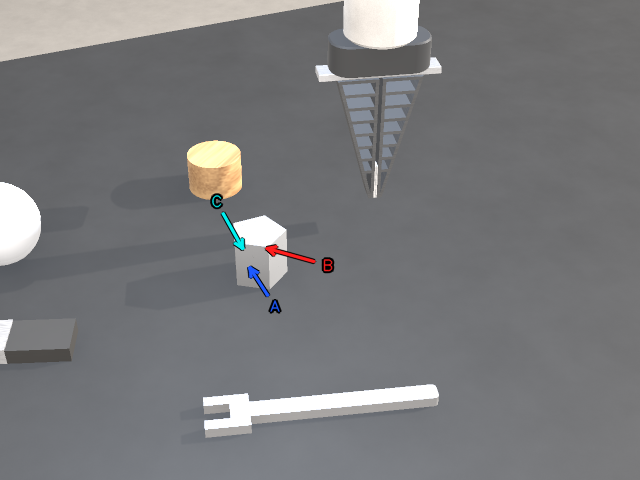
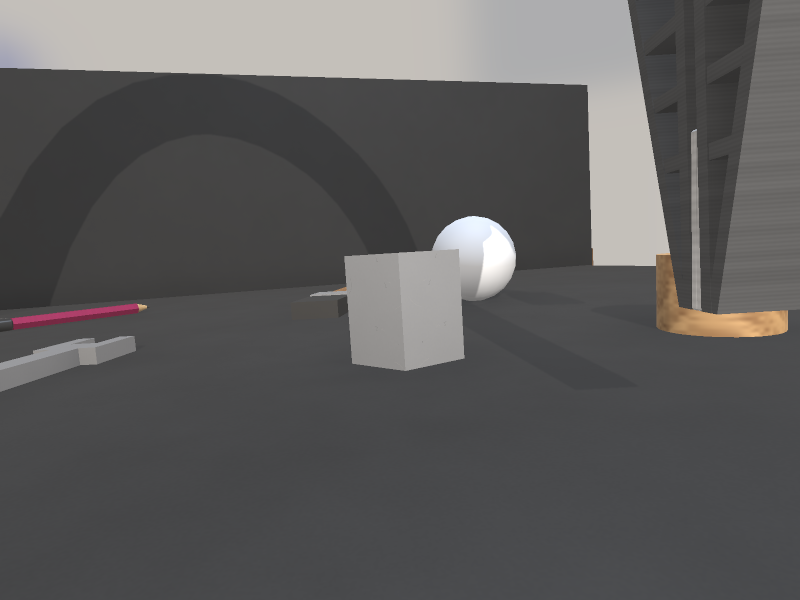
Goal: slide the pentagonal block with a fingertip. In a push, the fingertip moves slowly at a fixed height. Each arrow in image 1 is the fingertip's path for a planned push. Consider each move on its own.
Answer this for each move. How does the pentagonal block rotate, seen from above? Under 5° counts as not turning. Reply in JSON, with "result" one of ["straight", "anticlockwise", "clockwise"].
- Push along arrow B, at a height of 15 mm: {"result": "anticlockwise"}
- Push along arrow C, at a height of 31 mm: {"result": "anticlockwise"}
